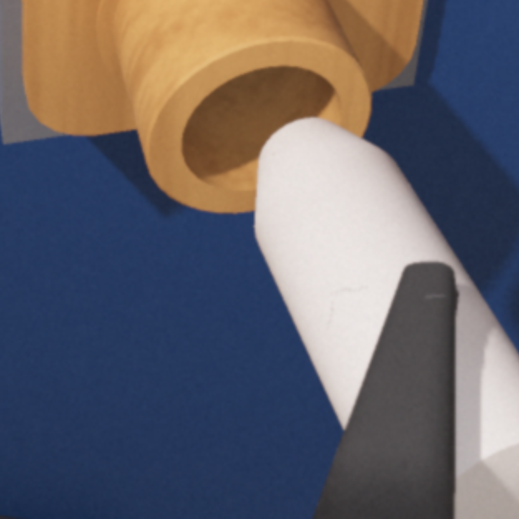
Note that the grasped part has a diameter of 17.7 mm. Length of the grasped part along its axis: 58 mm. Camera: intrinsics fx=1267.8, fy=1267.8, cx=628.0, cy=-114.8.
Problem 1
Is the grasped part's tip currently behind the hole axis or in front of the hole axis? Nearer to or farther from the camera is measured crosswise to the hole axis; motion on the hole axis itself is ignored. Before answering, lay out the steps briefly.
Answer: Tip at x=303, y=156, hole at x=263, y=129
Gap along the axis ≈ 8.2 mm
Pushed straight in, it lands at x=285, y=113
Its miss has a component of 5.9 px toward the viewer
Scale that way ≈ 5.67 px/mm
Offset = 5.9 / 5.67 = 1.0 mm
So: In front

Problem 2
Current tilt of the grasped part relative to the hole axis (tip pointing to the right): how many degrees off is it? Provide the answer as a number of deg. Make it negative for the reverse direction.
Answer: -4

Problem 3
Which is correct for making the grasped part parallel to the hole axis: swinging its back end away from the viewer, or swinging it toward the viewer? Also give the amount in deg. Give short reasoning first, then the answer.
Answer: If it were straight, the grasped part would be seen about 45° from end-on
It's seen about 39° from end-on
Its back end leans 45 - 39 = 6° toward the viewer, so its tip points away from the viewer
So: 6° away

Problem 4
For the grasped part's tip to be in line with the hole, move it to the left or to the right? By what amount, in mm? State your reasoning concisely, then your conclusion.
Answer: Tip at x=303, y=156, hole at x=263, y=129
Gap along the axis ≈ 8.2 mm
Pushed straight in, it lands at x=285, y=113
Its miss has a component of 25.9 px to the right
Scale that way ≈ 8.23 px/mm
Offset = 25.9 / 8.23 = 3.1 mm
So: 3.1 mm left
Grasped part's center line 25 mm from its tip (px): x=373, y=285
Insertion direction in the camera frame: [-0.46, -0.51, 0.73]
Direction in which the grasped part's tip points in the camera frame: [-0.50, -0.39, 0.77]
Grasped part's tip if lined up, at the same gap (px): x=280, y=172
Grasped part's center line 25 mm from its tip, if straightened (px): x=365, y=308
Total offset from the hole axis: 3.3 mm
